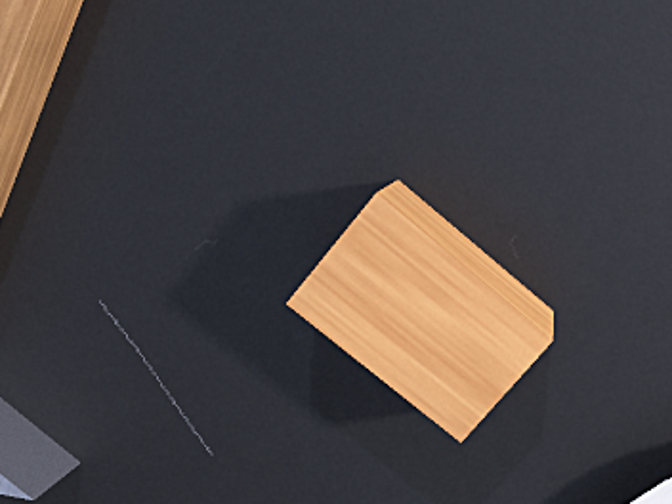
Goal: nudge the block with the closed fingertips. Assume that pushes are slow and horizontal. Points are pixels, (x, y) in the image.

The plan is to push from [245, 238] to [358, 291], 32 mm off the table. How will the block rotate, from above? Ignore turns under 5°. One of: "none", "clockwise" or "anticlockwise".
none
